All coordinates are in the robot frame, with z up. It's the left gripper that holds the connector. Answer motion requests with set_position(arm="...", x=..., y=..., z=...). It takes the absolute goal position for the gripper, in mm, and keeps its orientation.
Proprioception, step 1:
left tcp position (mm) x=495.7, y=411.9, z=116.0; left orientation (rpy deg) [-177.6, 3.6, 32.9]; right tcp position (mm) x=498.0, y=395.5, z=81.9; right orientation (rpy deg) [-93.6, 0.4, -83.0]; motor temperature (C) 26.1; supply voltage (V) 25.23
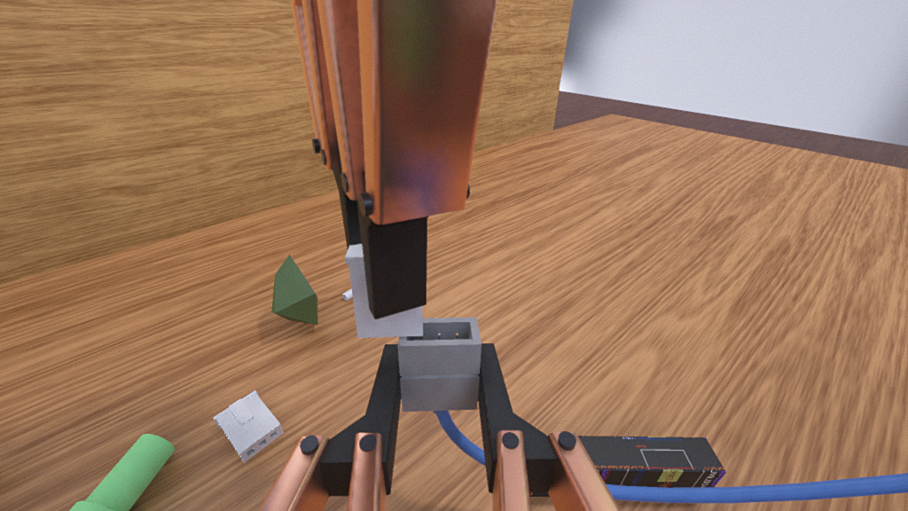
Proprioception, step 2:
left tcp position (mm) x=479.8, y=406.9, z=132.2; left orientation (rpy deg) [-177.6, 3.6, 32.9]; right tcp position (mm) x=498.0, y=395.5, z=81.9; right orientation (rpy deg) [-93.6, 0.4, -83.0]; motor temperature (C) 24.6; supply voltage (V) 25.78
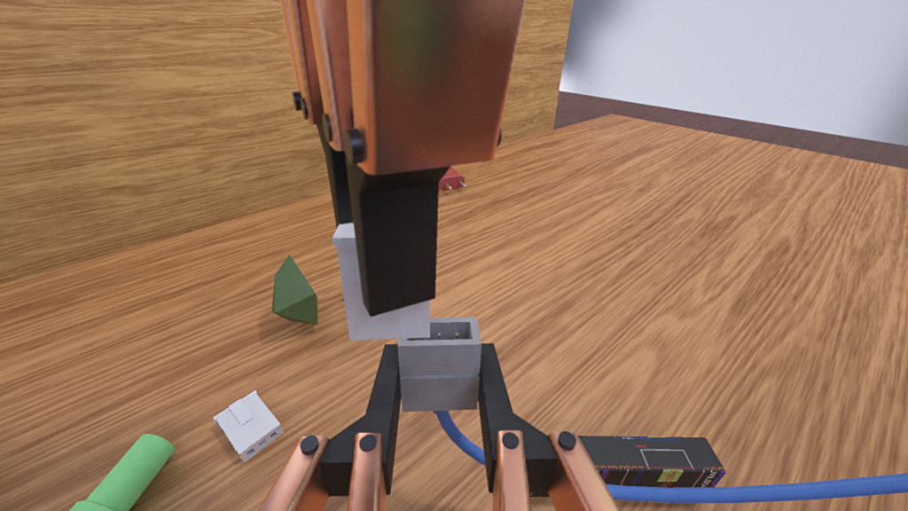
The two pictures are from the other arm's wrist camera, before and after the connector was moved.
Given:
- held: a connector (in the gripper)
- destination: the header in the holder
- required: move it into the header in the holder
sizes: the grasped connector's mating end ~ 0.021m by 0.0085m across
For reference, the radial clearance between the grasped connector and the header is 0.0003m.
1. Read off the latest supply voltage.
25.78 V
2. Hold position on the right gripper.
set_position(arm="right", x=498.0, y=395.5, z=81.9)
